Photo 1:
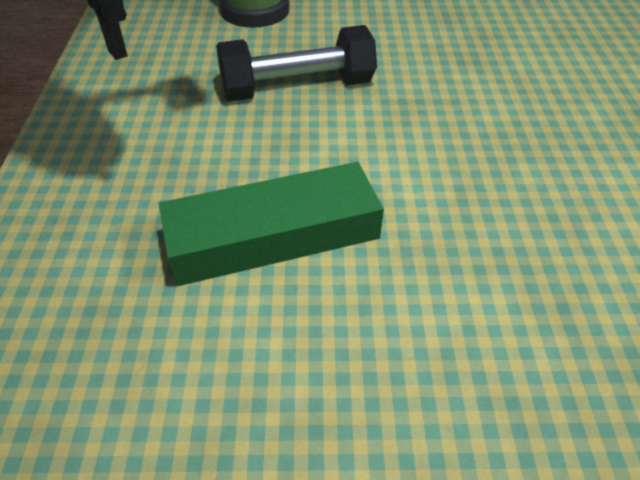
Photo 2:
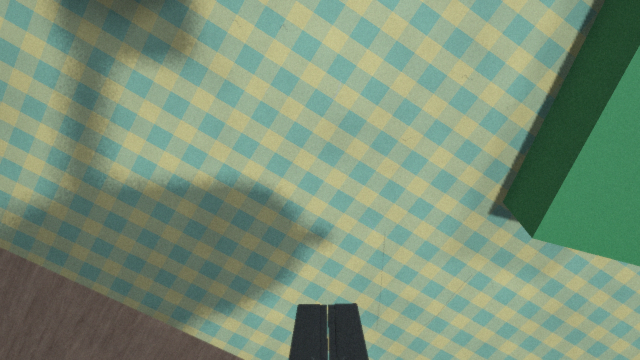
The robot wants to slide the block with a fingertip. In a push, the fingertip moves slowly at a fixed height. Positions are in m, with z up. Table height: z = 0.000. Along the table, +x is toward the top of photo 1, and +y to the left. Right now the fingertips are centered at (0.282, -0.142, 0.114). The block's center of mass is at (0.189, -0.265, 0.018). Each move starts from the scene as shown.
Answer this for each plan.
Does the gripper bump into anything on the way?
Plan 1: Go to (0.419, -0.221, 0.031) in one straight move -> Yes
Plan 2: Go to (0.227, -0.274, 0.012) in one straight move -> Yes
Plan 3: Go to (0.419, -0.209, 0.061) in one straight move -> No
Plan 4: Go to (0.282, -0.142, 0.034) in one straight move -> No
